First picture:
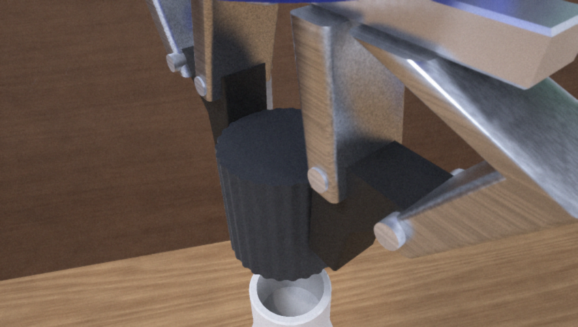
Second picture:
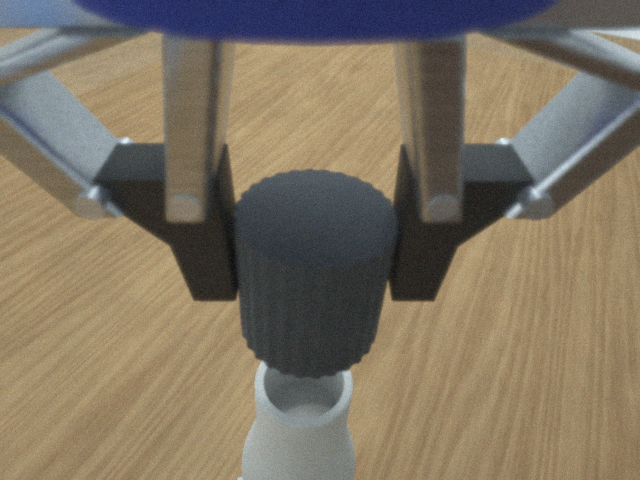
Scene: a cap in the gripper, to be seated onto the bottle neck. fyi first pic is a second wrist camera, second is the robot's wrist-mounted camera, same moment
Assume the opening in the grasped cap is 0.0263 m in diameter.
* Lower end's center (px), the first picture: (287, 233)
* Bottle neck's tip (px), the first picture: (290, 285)
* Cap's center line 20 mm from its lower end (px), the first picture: (284, 176)
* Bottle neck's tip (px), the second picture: (304, 380)
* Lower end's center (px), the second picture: (309, 320)
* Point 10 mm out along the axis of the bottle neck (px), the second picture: (305, 356)
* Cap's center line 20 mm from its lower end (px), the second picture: (313, 253)
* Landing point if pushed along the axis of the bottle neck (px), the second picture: (305, 380)
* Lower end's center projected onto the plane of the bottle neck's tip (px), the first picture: (289, 285)
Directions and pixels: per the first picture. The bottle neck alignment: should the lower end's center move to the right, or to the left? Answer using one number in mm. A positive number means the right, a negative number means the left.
0.2
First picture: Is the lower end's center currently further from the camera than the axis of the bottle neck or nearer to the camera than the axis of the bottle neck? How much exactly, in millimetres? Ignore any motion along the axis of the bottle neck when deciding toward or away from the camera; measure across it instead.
0.1 mm further
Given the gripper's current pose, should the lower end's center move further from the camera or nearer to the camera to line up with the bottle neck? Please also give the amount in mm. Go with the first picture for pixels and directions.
0.1 mm nearer
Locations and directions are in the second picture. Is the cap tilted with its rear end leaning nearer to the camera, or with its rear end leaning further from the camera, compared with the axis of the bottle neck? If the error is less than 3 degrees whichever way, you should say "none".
none
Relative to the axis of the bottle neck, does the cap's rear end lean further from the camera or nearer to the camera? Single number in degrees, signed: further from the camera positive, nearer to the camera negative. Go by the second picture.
0.0
